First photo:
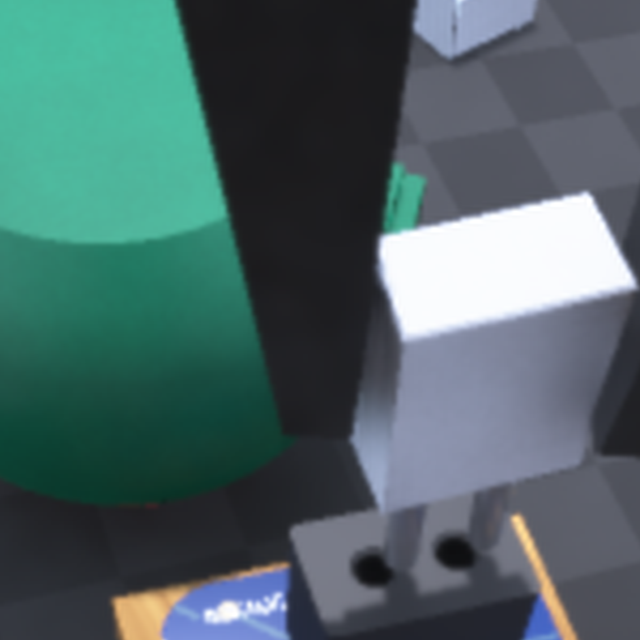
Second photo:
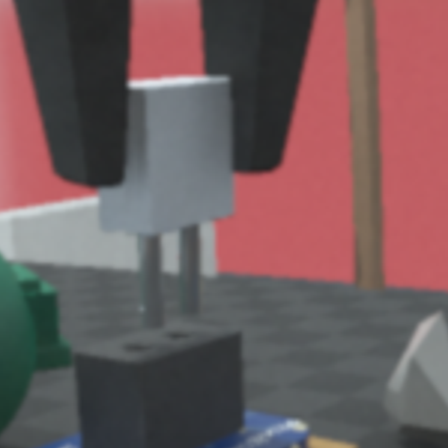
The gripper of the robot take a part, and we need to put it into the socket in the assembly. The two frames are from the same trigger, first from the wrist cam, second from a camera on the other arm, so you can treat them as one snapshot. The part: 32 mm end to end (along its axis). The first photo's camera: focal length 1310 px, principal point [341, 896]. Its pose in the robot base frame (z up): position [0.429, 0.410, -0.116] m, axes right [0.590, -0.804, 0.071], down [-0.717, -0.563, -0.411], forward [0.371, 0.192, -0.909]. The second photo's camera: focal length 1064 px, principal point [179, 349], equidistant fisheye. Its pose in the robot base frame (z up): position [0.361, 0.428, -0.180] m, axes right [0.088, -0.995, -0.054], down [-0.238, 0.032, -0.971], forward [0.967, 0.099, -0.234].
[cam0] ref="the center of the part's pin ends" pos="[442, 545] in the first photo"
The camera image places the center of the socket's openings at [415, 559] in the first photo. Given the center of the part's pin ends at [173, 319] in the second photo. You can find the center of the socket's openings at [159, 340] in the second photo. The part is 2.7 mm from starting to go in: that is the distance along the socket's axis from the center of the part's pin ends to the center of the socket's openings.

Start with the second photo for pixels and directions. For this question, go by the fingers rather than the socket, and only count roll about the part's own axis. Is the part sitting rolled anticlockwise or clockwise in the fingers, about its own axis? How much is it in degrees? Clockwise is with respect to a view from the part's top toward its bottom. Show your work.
Across its bottom, its midline runs from [164, 317] to [181, 320]
Square in the fingers, that would run from [167, 317] to [178, 321]
So it's rolled about 19° anticlockwise
So: anticlockwise, 19°

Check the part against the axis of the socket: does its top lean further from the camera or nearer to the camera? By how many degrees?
nearer, 4°

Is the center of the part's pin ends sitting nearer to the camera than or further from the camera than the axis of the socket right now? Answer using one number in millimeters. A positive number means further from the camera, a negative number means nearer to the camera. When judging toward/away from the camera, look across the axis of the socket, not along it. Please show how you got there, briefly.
The second photo: bottom at [173, 319], socket at [159, 340]
The first photo: bottom at [442, 545], socket at [415, 559]
Let g be the gap along the axis, d the offset away from the second photo's camera, and s the offset to the right in the second photo
s ≈ 2.1 mm
In the second photo it looks 2.7 mm out along the axis: 0.97 g + 0.22 d = 2.7
In the first photo it looks 1.6 mm out along the axis: 0.63 g + 0.73 d - 0.26 s = 1.6
Solving: g = 2.6 mm, d = 0.7 mm
So: 0.7
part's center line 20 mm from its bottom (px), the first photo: [474, 387]
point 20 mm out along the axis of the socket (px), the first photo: [446, 394]
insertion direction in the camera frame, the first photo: [-0.07, 0.41, 0.91]
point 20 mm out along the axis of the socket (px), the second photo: [150, 192]
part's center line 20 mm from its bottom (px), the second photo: [166, 172]
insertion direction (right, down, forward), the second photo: [0.05, 0.97, 0.23]
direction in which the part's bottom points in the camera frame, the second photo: [0.04, 0.95, 0.29]
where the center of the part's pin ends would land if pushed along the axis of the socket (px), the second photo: [174, 338]
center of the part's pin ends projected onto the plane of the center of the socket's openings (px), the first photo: [438, 564]

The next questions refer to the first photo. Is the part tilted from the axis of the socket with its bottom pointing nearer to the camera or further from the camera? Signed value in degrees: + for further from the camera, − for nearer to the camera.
4

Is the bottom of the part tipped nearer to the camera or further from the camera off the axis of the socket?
further
